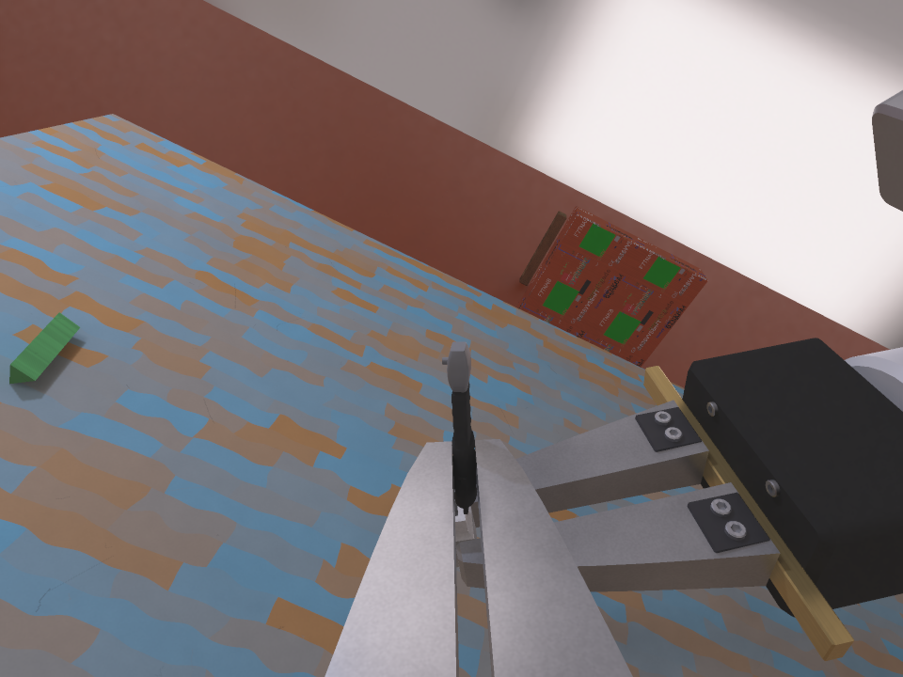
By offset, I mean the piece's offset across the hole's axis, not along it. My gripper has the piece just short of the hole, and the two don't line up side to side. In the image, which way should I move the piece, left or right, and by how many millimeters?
Left, 3.5 mm

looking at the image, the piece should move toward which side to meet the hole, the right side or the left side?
the left side

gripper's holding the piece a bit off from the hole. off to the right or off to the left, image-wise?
to the right

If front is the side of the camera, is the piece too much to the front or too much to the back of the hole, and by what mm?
Too much to the front, 10.8 mm.

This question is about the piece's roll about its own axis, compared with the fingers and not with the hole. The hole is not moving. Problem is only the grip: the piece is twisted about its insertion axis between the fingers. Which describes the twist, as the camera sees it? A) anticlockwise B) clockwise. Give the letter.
B

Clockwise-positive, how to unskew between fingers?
-8°

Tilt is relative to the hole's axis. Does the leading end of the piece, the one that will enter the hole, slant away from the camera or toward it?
toward

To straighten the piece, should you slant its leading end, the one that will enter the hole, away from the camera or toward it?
away

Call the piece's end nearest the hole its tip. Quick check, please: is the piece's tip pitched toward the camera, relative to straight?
Yes

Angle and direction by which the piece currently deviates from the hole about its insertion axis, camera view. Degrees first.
10° clockwise

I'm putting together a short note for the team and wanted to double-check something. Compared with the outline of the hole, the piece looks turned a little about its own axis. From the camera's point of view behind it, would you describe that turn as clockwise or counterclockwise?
Clockwise

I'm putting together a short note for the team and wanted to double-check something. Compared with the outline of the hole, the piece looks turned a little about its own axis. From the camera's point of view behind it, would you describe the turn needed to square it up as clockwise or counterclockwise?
Counterclockwise

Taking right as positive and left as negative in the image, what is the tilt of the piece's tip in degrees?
-8°

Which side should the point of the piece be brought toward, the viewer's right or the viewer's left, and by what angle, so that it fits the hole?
The viewer's right, 8°
